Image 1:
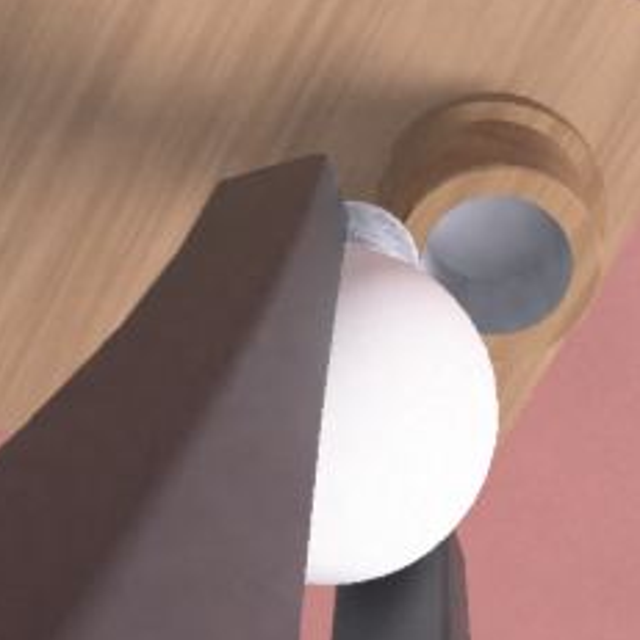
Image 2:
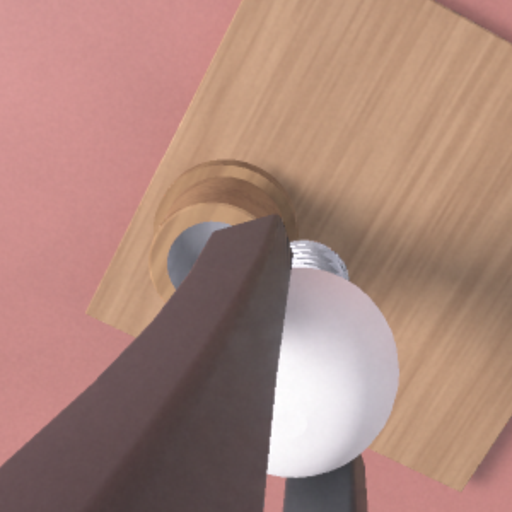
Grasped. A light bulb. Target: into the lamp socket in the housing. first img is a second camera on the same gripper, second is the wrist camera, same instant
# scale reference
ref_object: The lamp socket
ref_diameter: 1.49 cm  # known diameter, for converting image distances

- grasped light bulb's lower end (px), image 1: x=349, y=263
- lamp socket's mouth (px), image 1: x=497, y=266
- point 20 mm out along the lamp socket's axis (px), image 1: x=507, y=355
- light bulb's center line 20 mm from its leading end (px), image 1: x=337, y=354
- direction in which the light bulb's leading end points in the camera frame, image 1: [0.00, -0.29, 0.96]
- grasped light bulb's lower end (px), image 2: x=304, y=279
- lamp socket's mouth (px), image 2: x=214, y=266
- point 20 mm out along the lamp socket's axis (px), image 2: x=195, y=318
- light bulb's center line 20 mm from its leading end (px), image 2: x=299, y=335
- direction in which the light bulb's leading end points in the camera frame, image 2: [0.00, -0.29, 0.96]
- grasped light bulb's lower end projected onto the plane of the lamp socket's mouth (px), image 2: x=305, y=273
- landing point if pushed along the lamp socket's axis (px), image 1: x=350, y=254
